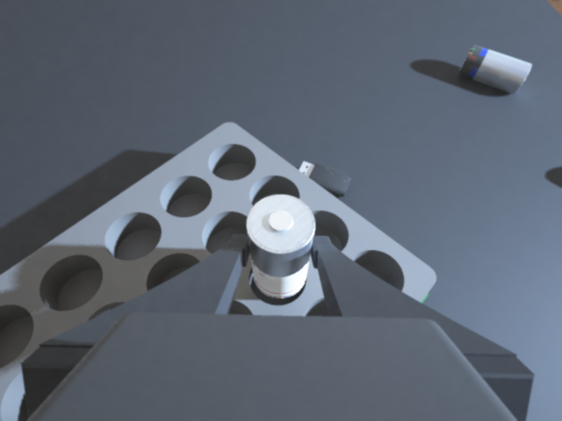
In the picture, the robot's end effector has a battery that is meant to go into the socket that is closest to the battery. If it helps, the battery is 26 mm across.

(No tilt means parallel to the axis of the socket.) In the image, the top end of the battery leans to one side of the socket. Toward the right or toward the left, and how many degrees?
Toward the left, 1.8°
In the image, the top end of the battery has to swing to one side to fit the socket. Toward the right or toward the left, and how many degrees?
Toward the right, 1.8°
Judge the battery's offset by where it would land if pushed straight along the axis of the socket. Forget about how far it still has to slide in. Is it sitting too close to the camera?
No
